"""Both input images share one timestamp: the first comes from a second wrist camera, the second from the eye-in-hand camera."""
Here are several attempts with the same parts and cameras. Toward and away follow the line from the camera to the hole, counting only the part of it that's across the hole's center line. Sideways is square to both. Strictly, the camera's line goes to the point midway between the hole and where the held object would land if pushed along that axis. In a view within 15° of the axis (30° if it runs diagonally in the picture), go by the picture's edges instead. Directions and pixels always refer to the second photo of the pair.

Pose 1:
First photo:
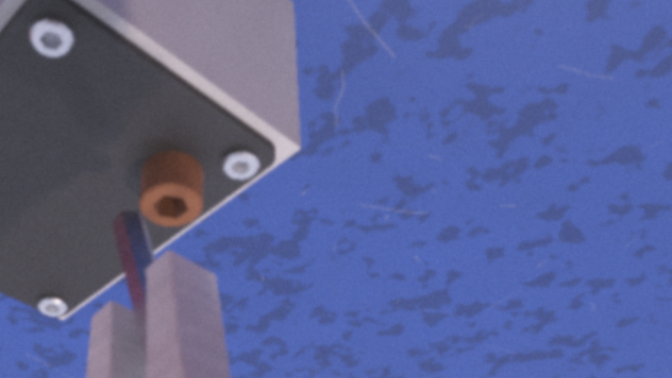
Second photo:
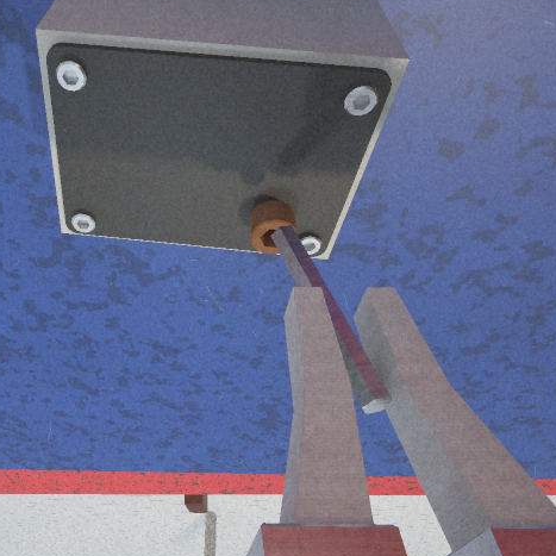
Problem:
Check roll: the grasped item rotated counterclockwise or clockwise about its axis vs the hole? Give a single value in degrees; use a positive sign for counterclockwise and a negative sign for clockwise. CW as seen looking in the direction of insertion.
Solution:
2
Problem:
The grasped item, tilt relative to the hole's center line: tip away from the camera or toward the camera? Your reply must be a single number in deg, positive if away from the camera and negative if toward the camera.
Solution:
-7
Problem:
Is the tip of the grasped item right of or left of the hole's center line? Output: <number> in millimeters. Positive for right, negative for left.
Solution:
2.1
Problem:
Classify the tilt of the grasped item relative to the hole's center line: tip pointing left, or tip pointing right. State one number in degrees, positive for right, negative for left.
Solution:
-17
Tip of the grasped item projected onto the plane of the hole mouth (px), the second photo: (280,210)
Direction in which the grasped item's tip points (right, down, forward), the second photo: [-0.21, -0.75, 0.63]
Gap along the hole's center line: 8.1 mm

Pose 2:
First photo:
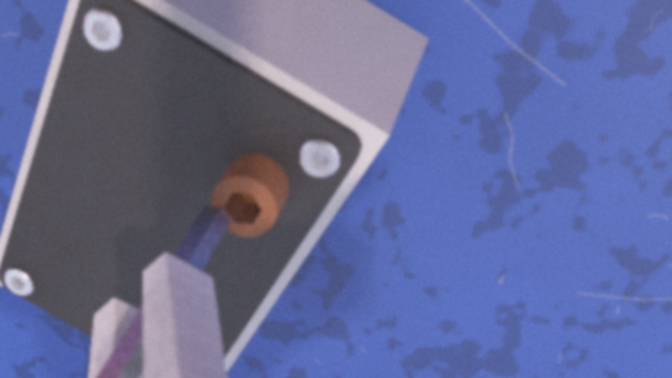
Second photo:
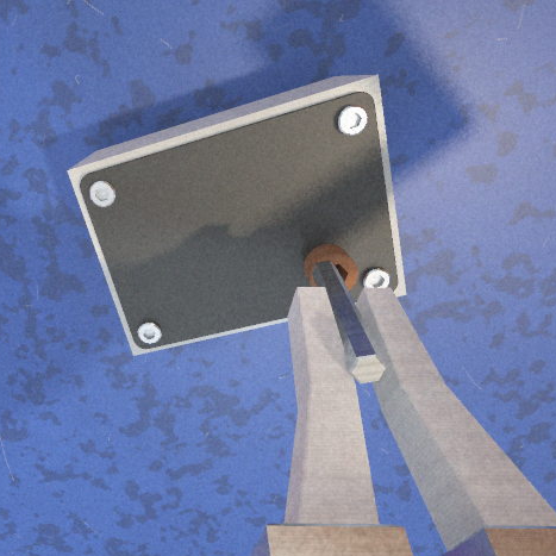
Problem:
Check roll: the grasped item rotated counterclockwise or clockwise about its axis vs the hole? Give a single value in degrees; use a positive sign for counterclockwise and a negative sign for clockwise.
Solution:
-1
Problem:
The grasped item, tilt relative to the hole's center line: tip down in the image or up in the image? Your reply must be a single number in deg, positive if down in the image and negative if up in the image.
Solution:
-1
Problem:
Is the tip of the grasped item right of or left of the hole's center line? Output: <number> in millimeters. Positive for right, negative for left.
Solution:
-3.3
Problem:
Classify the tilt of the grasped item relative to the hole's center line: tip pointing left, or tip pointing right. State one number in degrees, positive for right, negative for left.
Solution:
3
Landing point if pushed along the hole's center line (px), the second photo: (321,266)
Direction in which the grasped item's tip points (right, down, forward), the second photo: [0.15, -0.40, 0.90]
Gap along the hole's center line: 2.7 mm

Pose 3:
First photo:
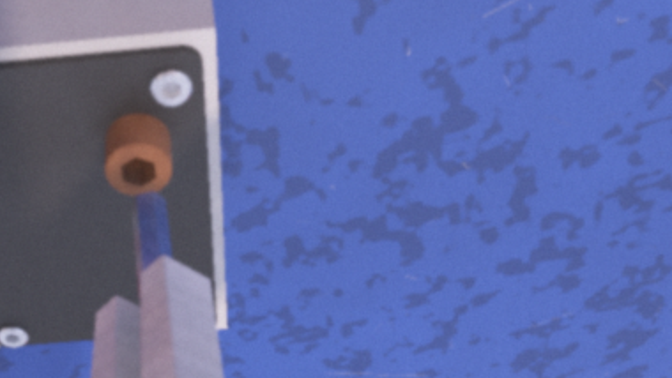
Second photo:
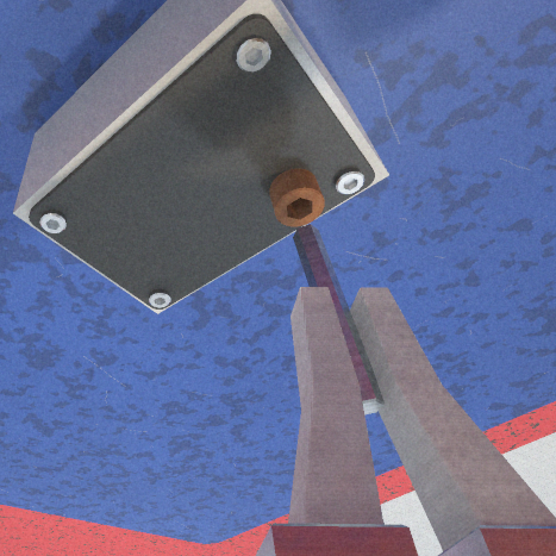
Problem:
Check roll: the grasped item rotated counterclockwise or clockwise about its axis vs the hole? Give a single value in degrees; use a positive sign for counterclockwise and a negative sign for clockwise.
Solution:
-21
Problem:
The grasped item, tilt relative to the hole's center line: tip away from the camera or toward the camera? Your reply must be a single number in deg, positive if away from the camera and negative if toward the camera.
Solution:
-2
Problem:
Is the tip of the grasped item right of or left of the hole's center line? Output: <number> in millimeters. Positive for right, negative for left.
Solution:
-0.5
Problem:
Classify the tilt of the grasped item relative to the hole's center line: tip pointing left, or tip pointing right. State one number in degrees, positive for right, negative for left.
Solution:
-1
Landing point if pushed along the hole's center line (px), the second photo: (299,214)
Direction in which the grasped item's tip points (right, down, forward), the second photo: [-0.05, -0.76, 0.65]
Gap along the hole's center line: 6.4 mm
